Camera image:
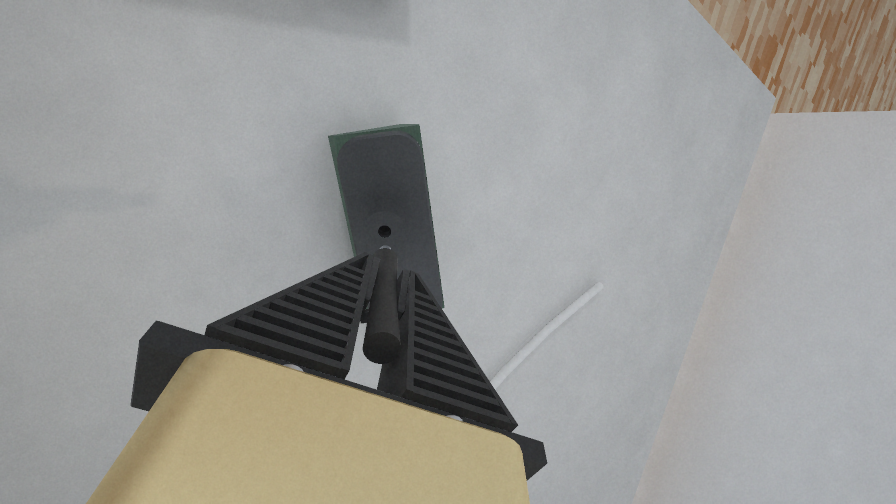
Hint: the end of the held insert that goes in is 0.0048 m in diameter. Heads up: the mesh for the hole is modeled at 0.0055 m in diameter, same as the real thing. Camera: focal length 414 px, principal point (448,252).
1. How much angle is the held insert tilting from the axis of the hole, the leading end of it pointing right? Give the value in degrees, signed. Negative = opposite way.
-1
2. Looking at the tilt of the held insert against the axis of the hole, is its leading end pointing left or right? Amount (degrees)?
1° left
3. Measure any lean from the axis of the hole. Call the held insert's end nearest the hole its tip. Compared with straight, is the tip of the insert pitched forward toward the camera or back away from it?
The tip is pitched forward toward the camera.
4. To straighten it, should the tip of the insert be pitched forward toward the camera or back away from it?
The tip should be pitched back away from the camera.
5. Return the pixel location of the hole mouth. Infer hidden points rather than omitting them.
(384,231)
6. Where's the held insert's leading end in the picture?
(385,251)
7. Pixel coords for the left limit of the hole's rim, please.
(378,231)
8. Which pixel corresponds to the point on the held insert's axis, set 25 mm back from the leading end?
(384,280)
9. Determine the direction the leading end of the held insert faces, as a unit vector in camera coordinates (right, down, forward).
[-0.13, -0.38, 0.92]
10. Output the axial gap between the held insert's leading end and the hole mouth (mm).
19.5
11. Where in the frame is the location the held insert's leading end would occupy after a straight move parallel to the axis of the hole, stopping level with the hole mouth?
(386,235)
